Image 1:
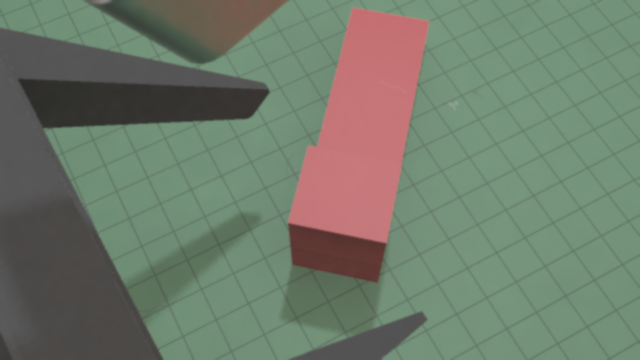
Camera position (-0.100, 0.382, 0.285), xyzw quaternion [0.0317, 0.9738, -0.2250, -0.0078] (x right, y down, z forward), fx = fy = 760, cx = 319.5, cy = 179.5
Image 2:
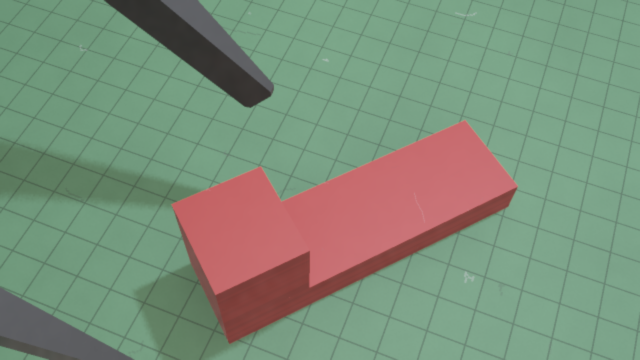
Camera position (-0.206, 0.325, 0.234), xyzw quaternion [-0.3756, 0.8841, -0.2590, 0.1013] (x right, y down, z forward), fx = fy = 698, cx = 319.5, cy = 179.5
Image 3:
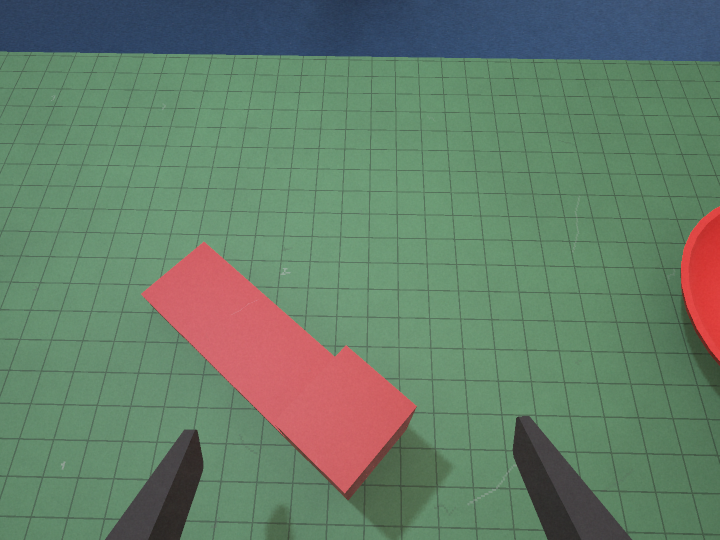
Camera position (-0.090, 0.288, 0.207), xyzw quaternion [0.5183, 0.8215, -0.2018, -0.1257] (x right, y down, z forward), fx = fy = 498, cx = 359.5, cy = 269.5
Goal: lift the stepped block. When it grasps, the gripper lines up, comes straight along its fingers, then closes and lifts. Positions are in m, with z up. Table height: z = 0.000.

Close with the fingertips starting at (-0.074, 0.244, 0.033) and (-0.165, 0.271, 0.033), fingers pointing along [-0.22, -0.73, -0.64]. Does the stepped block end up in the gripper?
Yes.
